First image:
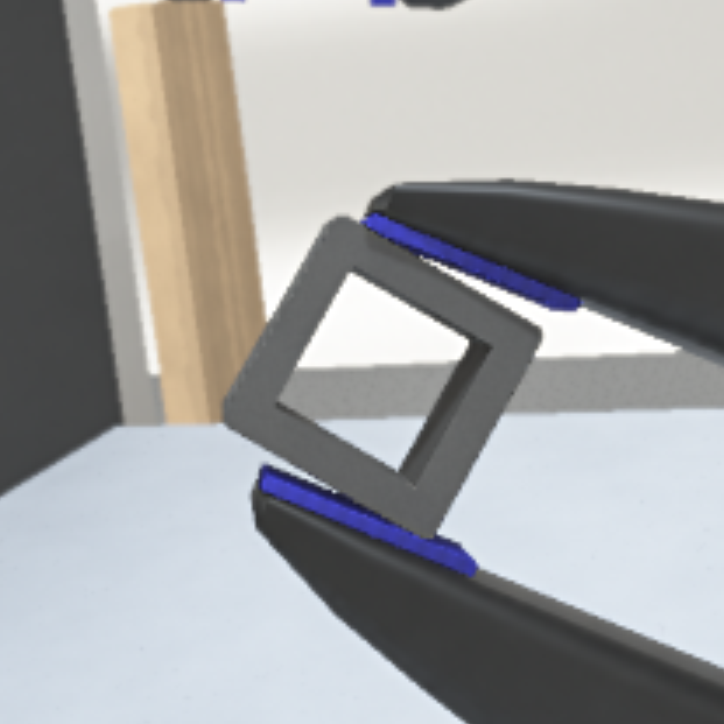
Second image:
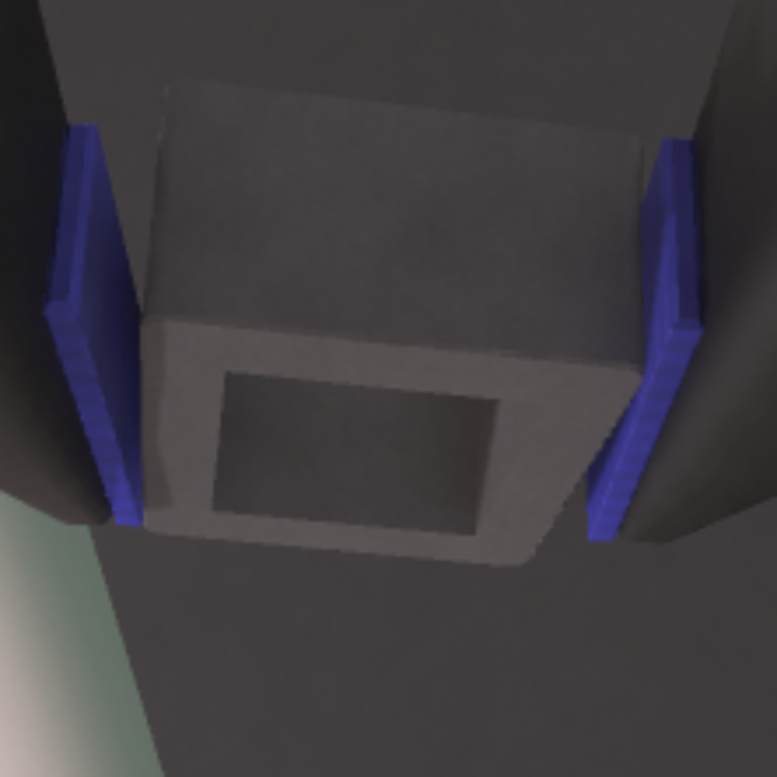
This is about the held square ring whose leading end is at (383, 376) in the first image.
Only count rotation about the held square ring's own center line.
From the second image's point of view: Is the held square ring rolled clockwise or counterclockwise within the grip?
clockwise
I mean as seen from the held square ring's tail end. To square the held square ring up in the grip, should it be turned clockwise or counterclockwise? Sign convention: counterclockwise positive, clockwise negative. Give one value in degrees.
-7
